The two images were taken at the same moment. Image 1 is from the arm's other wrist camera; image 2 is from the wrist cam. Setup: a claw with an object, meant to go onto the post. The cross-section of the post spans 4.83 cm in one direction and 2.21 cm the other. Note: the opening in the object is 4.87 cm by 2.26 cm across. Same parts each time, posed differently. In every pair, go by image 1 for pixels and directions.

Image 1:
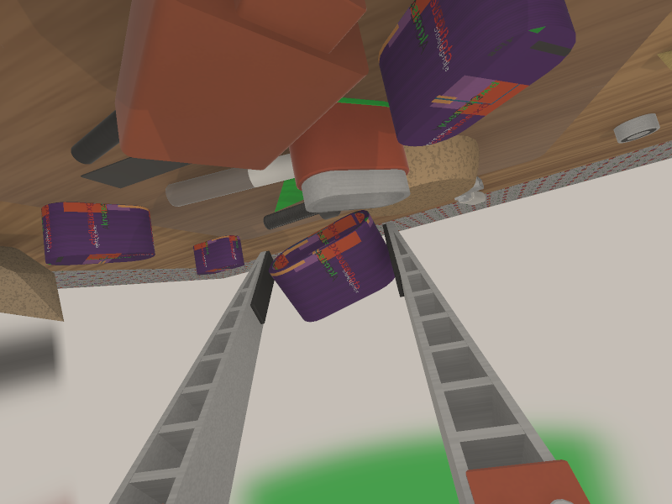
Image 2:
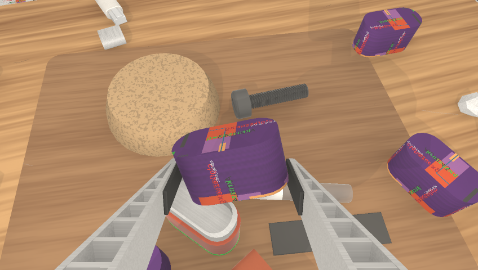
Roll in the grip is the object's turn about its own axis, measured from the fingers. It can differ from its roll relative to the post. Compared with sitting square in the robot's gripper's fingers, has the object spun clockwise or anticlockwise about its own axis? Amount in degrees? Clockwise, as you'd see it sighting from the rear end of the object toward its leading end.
clockwise, 4.2°
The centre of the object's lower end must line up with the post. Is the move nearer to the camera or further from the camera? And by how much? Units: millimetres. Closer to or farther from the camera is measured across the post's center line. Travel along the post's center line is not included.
nearer, 9 mm
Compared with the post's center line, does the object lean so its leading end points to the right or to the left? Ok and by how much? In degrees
left, 18.3°
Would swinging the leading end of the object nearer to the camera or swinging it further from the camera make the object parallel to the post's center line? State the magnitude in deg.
further, 29.1°
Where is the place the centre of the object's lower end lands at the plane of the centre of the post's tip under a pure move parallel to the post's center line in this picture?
(312, 217)

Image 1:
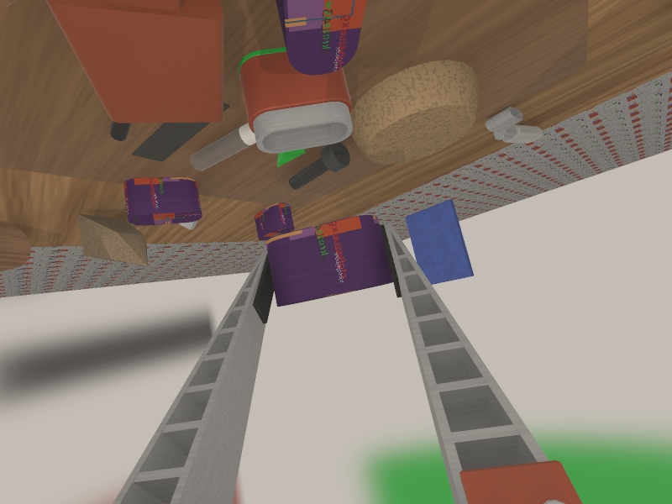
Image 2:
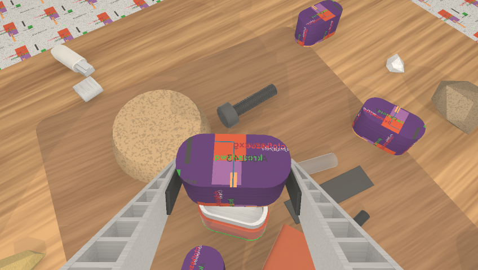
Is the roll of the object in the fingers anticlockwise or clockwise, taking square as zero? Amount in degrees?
clockwise, 1.3°
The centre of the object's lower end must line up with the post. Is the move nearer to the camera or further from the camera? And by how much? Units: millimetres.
further, 2 mm
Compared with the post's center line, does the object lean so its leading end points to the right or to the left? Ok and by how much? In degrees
right, 0.4°
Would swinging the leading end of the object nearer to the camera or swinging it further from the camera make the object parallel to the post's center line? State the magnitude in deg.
nearer, 0.4°
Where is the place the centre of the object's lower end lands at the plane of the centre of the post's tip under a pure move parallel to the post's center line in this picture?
(301, 135)

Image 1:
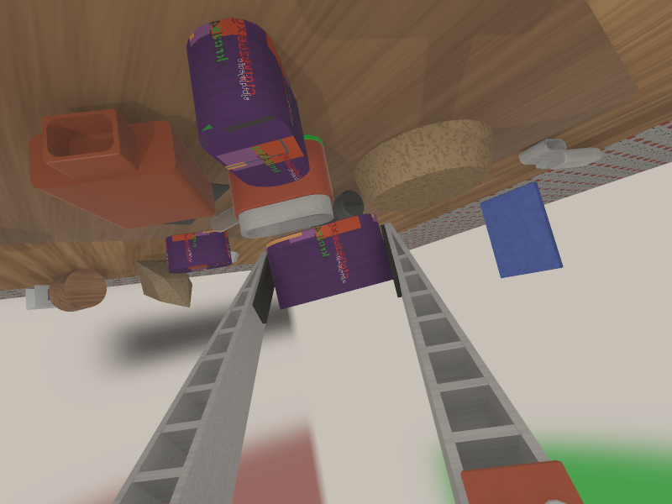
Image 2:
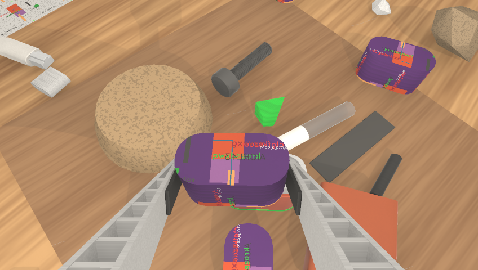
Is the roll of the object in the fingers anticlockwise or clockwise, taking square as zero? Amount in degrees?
clockwise, 2.1°
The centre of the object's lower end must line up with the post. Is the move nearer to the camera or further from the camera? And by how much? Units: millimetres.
further, 15 mm
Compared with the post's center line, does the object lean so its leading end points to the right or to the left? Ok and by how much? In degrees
left, 3.8°
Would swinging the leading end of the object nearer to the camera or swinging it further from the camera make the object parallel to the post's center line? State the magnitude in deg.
further, 1.0°
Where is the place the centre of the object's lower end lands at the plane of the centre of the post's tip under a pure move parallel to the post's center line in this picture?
(317, 213)
